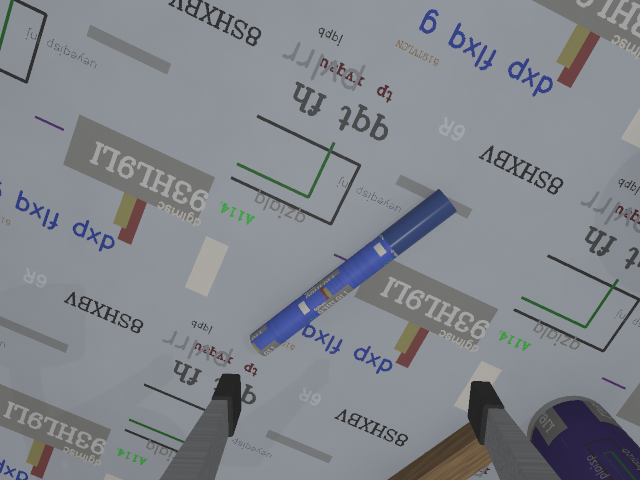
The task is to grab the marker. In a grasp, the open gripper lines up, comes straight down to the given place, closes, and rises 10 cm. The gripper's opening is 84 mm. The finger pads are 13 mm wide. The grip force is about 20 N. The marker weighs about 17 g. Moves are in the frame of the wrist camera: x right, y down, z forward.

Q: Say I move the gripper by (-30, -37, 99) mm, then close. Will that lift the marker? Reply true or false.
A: false

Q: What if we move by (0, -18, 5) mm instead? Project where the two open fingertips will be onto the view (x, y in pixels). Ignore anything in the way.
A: (243, 341) and (464, 347)

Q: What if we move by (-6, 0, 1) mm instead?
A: (225, 391) and (452, 398)
